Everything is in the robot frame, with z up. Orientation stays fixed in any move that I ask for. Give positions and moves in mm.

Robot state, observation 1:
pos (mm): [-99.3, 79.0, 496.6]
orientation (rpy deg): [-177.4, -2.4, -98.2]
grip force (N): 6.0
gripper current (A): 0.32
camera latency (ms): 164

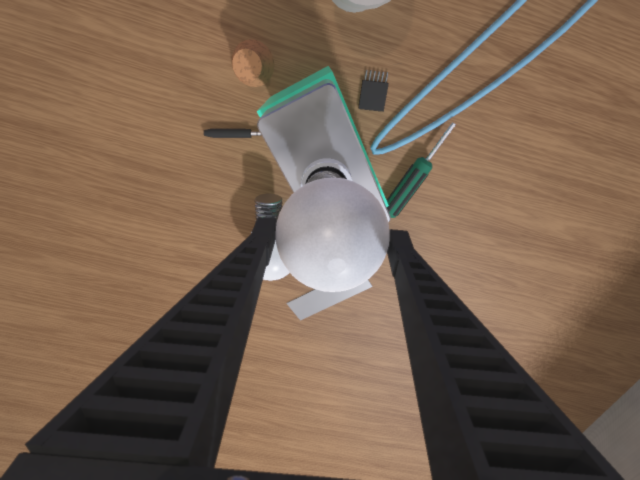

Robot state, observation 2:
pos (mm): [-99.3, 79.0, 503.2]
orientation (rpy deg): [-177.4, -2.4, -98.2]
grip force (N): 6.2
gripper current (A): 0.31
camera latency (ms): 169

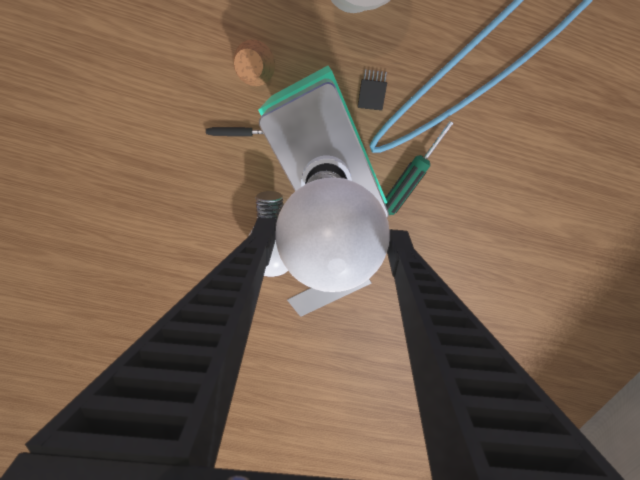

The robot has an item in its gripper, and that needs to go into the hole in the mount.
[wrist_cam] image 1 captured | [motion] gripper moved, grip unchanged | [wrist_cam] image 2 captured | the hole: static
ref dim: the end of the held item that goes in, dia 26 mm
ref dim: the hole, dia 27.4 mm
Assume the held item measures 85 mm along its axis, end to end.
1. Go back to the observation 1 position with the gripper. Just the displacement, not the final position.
[0.0, 0.0, -6.6]
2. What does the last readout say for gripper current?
0.31 A
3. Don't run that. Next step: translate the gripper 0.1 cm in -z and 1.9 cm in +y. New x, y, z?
[-99.3, 98.0, 502.2]
